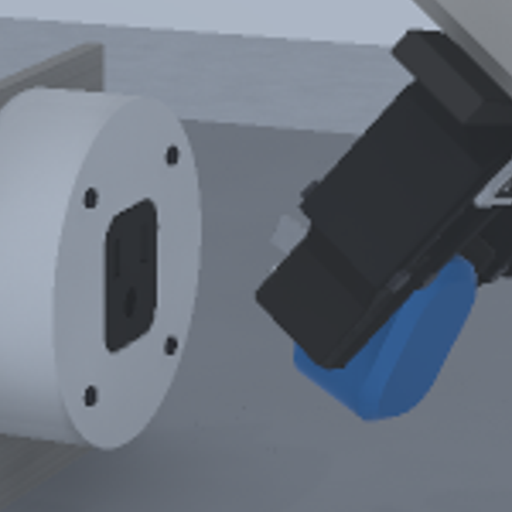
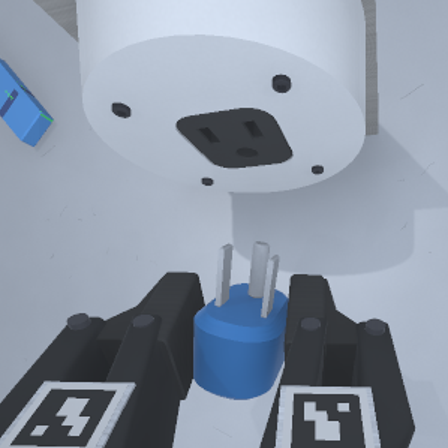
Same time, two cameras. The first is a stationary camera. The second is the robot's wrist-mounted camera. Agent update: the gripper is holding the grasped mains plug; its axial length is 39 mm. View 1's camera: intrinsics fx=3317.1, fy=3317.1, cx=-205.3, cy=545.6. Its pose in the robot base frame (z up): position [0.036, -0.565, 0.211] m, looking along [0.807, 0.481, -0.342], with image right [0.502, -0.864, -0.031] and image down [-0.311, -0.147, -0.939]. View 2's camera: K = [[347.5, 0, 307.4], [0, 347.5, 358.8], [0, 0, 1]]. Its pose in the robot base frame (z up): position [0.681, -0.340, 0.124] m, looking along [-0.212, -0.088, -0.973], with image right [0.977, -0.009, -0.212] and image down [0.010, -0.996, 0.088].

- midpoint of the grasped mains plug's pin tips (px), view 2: (255, 247)

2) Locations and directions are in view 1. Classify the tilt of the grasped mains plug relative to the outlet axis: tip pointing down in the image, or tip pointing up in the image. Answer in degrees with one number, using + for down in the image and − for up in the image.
-26
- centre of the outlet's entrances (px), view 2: (239, 143)

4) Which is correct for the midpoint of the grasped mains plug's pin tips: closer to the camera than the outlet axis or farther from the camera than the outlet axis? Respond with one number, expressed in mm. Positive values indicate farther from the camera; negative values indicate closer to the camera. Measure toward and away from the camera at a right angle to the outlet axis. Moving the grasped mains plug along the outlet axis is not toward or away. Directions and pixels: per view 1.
4.8

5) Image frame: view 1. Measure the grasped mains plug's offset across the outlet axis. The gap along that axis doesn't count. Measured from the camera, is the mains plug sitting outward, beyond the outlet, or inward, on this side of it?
Outward
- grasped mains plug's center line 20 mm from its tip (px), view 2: (248, 315)
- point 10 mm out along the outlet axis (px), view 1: (176, 281)

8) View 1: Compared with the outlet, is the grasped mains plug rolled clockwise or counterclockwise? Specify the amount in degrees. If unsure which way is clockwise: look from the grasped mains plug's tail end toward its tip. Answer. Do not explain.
5° clockwise
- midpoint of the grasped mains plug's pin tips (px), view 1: (285, 246)
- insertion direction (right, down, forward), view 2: [-0.01, -1.00, -0.09]

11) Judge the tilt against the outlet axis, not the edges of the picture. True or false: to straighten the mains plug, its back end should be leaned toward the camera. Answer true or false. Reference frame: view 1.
false

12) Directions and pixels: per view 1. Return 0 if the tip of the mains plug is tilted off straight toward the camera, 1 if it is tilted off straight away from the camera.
1

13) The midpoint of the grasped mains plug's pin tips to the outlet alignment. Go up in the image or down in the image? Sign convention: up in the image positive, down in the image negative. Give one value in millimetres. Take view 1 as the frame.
-9.4

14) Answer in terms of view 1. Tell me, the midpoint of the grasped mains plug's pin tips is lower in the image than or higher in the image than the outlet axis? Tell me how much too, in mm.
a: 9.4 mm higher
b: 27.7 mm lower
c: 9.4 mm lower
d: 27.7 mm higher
a
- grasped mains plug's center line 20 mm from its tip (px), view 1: (357, 298)
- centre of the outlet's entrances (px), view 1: (131, 275)
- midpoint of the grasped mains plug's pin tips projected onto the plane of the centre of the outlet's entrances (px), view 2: (253, 124)
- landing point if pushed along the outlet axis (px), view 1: (146, 231)
